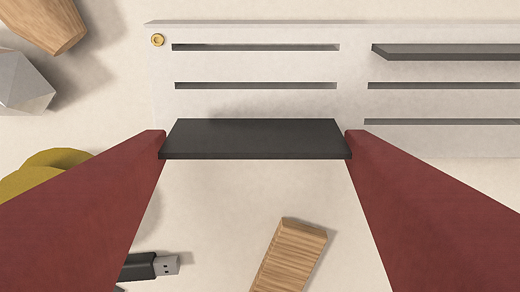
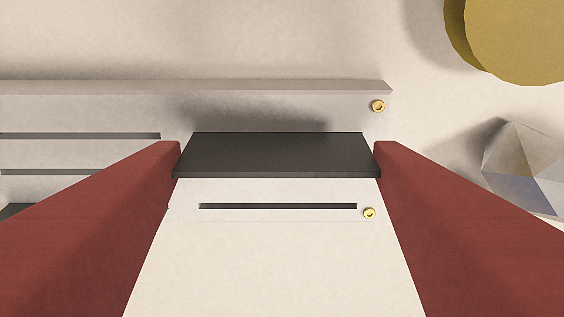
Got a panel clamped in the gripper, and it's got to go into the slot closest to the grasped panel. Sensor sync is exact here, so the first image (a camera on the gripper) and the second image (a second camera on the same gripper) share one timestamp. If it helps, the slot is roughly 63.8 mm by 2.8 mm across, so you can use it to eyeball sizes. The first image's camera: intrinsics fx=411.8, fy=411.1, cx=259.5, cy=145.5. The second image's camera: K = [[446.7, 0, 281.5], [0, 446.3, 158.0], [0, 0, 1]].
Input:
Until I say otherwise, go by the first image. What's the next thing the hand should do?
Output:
It's lined up and straight, so push it straight in.

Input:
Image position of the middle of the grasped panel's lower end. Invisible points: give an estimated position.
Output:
[255, 121]

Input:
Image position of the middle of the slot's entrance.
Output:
[255, 121]

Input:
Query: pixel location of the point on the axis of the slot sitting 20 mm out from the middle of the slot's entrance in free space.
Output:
[255, 139]

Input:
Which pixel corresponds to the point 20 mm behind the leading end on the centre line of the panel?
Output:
[255, 139]

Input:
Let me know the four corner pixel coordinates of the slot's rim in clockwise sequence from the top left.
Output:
[177, 118], [334, 118], [334, 124], [177, 124]

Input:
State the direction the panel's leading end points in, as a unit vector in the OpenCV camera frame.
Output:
[0.00, -0.38, 0.93]

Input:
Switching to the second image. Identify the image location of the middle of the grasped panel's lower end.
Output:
[277, 136]

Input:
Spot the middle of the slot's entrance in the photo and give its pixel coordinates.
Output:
[277, 135]

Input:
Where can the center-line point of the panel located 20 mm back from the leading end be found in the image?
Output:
[277, 155]

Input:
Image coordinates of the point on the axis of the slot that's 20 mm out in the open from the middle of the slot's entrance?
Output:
[277, 155]

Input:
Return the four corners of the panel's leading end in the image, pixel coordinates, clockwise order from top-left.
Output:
[193, 133], [361, 133], [360, 139], [194, 139]

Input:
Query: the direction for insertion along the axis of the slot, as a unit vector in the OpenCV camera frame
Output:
[0.00, -0.37, 0.93]

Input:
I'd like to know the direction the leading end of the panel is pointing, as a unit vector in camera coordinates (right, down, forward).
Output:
[0.00, -0.38, 0.93]

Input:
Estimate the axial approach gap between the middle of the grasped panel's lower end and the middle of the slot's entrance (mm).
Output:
0

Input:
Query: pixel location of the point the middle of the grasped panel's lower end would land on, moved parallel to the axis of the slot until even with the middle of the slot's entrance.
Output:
[277, 135]

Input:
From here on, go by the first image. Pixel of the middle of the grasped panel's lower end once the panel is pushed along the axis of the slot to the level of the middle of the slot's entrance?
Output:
[255, 121]
